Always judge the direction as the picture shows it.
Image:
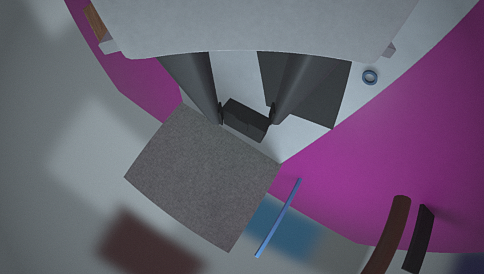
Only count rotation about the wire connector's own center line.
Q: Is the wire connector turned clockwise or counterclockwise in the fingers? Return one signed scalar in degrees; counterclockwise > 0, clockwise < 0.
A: -31

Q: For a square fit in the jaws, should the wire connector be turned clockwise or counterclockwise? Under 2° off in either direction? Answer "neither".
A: Counterclockwise
